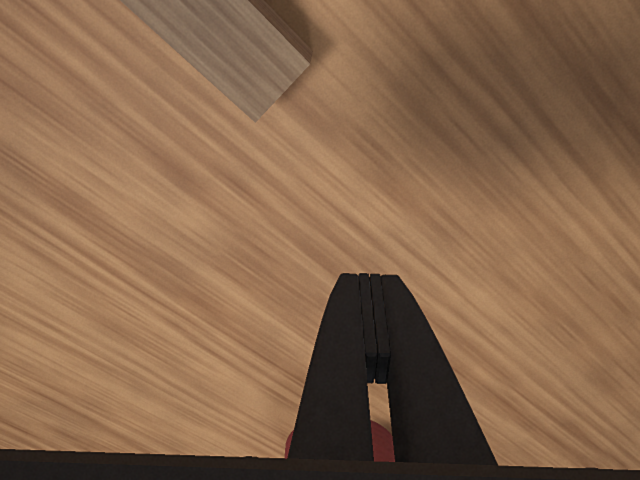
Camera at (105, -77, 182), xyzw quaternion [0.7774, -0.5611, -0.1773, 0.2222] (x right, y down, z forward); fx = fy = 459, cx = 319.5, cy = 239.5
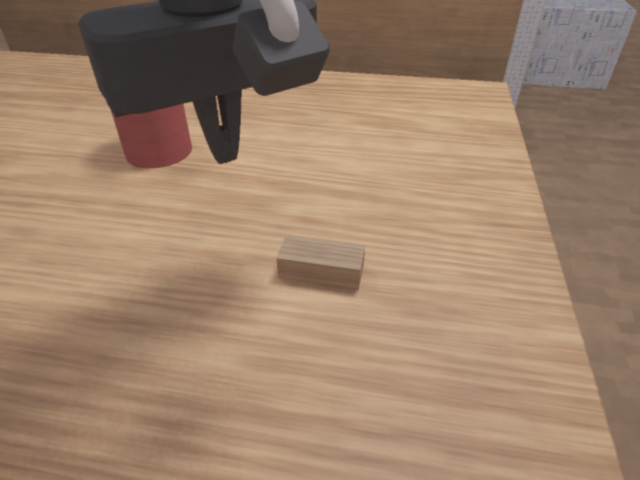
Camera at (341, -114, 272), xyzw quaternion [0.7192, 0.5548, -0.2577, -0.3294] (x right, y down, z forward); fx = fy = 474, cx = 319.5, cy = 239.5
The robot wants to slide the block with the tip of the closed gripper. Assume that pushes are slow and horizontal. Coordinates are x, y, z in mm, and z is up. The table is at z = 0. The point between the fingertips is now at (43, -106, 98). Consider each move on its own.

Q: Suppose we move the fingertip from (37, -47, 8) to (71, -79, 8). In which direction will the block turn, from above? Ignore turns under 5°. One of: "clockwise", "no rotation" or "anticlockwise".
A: anticlockwise

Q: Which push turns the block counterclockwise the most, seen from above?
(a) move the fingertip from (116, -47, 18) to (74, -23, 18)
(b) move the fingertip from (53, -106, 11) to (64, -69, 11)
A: (a)

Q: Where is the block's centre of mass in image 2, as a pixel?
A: (321, 261)

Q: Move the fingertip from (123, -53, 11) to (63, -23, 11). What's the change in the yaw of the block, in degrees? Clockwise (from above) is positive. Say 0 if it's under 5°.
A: -56

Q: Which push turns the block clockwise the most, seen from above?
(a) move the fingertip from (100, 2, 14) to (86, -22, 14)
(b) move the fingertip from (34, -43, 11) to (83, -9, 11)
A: (b)

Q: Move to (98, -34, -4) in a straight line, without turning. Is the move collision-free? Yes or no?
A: No

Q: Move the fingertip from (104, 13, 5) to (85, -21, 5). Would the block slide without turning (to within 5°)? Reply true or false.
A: true

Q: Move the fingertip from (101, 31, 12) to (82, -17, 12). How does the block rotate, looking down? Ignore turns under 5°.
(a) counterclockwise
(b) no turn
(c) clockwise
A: b

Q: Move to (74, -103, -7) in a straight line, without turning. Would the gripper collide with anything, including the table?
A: Yes.

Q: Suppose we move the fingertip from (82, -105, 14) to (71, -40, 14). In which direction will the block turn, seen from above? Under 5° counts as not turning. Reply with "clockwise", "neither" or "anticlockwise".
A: clockwise
